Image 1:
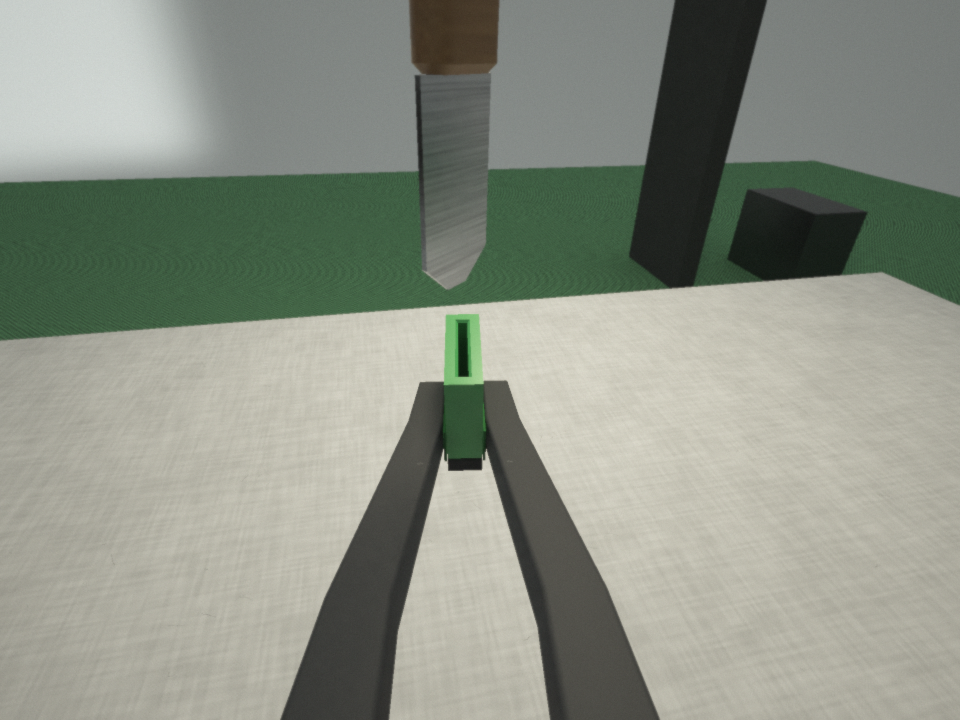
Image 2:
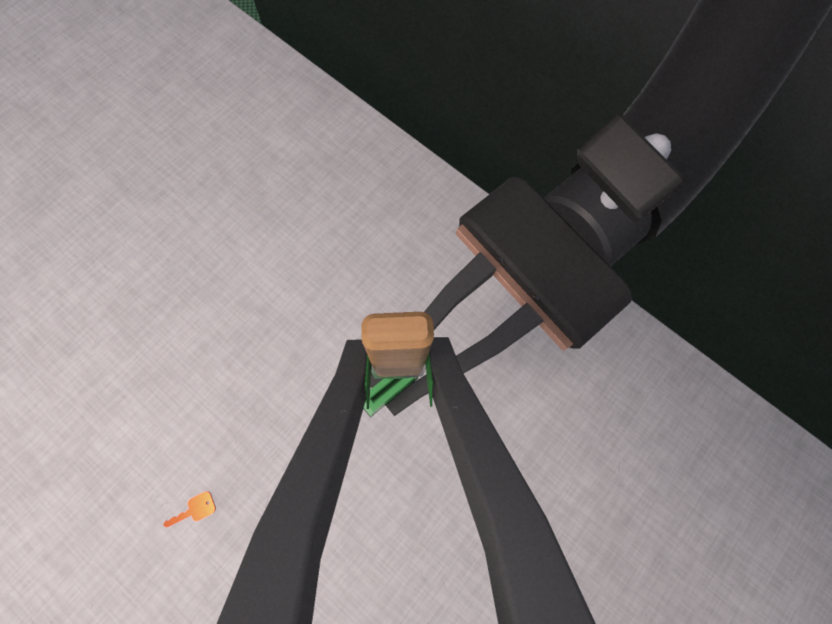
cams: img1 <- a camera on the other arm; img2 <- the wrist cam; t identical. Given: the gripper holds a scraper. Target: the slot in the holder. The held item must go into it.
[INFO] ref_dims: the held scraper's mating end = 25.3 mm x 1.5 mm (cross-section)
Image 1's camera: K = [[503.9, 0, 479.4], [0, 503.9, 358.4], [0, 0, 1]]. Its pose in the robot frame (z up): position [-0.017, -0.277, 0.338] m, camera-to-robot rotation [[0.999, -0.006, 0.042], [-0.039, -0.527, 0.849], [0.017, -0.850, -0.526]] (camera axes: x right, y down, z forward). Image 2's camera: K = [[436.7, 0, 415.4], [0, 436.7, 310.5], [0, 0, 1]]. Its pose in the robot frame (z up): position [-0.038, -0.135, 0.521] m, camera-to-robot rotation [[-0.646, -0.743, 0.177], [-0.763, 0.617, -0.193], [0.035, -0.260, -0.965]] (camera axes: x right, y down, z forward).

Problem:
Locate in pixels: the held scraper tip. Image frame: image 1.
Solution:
(456, 284)
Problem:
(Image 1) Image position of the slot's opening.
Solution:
(463, 346)
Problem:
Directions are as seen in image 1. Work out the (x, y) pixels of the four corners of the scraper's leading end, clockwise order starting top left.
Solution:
(446, 289), (463, 280), (465, 280), (448, 289)
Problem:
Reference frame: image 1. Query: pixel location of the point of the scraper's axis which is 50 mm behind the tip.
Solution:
(455, 71)
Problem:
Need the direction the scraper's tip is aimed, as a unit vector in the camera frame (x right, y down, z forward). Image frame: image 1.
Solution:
[-0.02, 0.85, 0.53]
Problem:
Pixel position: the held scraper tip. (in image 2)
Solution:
(398, 377)
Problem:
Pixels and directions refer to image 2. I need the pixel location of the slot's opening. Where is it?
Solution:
(390, 385)
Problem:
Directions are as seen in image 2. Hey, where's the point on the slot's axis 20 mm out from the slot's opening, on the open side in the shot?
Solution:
(393, 379)
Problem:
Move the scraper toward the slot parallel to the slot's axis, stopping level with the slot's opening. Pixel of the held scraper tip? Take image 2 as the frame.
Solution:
(395, 384)
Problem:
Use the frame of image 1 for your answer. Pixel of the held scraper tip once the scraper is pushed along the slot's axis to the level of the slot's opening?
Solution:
(457, 351)
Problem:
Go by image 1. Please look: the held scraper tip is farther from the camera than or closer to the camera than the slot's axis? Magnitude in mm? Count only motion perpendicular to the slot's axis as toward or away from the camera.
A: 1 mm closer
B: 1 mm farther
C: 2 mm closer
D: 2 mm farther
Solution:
C
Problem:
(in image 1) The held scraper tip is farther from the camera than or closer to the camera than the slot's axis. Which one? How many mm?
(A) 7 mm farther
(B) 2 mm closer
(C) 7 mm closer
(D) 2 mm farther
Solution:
B
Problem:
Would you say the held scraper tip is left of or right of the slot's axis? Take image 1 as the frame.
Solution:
left
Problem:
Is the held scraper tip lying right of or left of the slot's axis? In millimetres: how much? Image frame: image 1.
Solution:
left, 2 mm
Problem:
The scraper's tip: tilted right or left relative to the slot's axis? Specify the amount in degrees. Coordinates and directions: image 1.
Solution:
left, 1 degree
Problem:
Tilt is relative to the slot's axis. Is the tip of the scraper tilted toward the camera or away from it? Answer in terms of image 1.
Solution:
toward
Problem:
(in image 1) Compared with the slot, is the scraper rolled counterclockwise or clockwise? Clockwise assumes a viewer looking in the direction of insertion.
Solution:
clockwise
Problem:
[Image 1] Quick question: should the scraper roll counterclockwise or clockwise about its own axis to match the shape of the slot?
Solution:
counterclockwise
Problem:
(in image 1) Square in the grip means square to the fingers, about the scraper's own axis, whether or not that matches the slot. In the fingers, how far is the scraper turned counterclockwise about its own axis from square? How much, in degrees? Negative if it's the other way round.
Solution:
1
